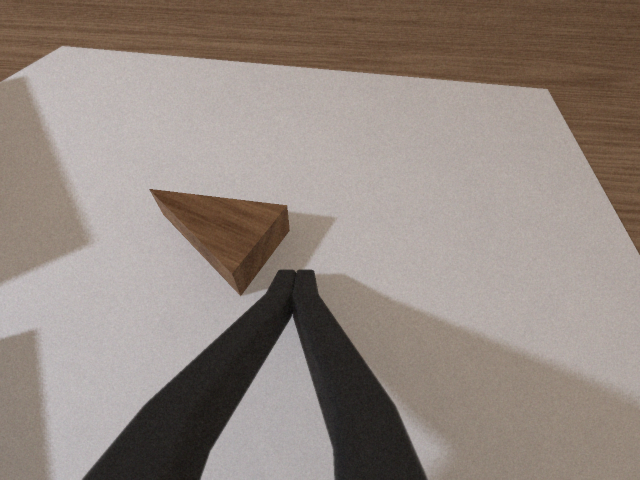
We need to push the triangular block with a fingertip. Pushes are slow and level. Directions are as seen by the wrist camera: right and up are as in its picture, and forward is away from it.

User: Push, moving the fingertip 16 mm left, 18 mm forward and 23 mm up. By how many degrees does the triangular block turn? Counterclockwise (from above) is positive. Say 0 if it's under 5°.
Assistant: 16

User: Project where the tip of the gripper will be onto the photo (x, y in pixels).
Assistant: [268, 233]

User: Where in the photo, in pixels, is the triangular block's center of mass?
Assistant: [225, 232]
